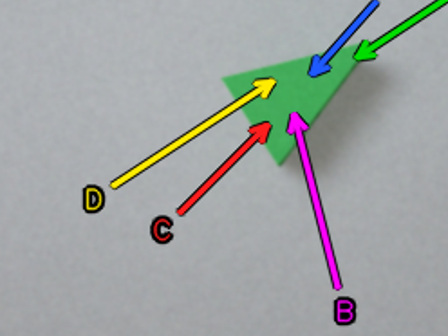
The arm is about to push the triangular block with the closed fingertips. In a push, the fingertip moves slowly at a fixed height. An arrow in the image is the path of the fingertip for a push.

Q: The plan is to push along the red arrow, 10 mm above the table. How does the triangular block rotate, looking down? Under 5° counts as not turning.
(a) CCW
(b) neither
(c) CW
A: b
